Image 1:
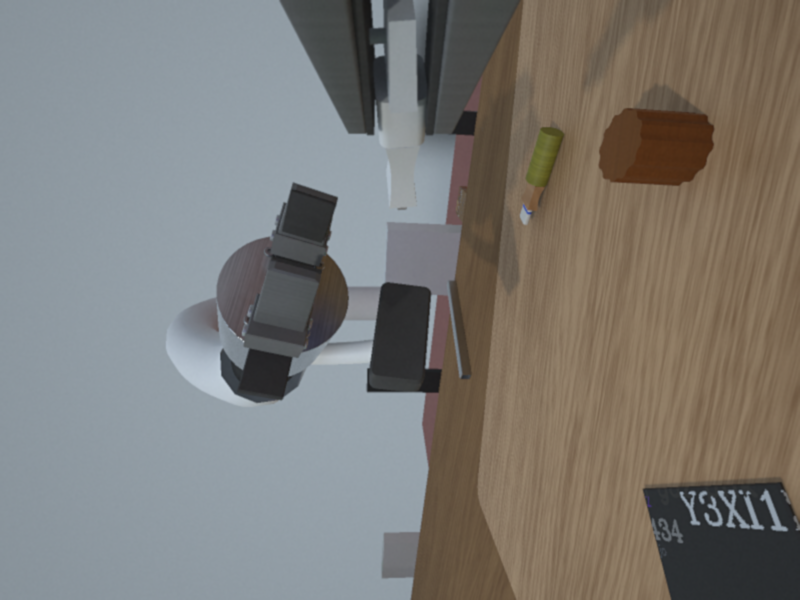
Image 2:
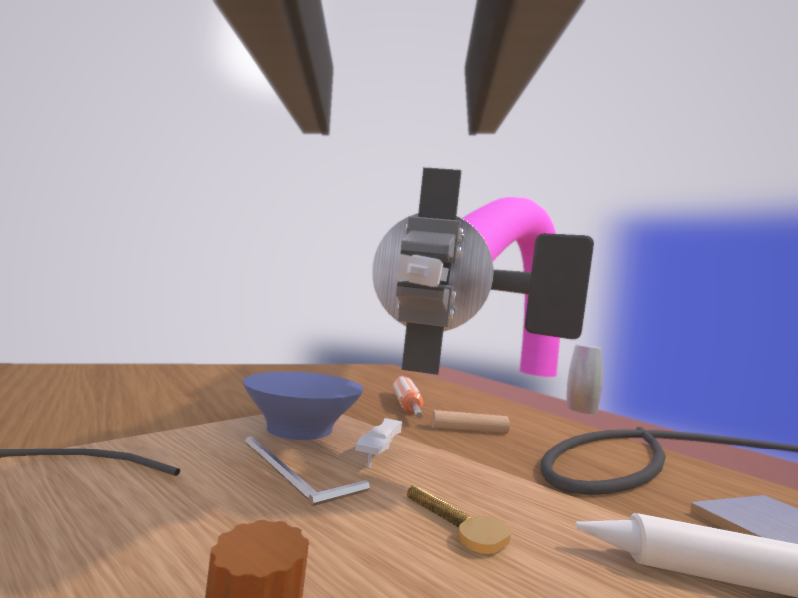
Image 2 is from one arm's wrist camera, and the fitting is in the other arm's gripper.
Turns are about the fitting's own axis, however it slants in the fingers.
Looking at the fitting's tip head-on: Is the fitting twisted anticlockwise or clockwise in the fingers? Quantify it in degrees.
clockwise, 4.9 degrees
